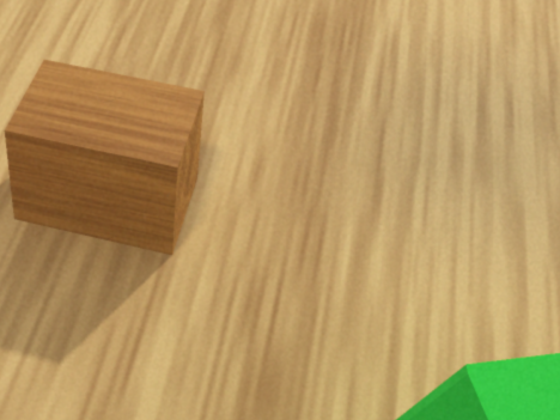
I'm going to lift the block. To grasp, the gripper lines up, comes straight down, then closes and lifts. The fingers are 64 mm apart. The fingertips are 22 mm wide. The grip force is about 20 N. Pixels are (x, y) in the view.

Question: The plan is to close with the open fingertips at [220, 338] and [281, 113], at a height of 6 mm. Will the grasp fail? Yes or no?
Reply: Yes
